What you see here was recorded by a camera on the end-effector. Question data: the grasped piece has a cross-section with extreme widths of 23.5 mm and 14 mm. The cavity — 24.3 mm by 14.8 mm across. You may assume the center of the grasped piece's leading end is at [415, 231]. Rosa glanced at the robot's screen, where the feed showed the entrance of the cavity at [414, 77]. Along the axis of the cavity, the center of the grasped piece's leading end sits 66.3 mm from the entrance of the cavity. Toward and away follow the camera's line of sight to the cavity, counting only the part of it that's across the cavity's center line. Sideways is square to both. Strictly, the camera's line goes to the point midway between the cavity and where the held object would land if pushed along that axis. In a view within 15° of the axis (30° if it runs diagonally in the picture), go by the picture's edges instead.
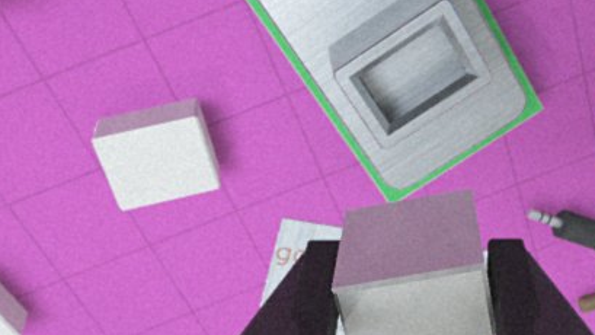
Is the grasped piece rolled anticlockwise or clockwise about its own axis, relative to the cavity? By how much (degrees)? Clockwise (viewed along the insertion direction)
clockwise, 21°
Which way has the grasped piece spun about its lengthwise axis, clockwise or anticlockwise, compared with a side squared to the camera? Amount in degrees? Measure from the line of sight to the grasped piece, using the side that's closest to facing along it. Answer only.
anticlockwise, 10°
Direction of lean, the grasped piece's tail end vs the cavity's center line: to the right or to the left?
left
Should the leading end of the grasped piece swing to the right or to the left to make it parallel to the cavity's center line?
left
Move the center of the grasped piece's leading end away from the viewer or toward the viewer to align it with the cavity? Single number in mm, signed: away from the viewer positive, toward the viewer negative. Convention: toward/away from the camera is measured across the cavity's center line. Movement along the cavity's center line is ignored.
-7.7
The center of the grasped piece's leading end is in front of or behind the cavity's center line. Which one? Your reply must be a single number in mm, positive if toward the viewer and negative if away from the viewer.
-7.7
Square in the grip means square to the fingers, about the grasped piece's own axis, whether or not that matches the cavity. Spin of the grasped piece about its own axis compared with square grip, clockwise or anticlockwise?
anticlockwise
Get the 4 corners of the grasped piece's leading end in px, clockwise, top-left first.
[350, 211], [468, 190], [478, 250], [365, 269]
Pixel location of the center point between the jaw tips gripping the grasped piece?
[415, 259]
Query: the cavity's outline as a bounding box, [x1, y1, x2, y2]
[358, 25, 469, 126]
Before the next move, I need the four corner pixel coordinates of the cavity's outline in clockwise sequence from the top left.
[358, 79], [440, 25], [469, 74], [389, 126]
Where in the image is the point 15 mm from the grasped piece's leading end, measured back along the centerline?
[415, 270]
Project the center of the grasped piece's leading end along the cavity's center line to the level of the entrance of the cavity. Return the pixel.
[378, 126]
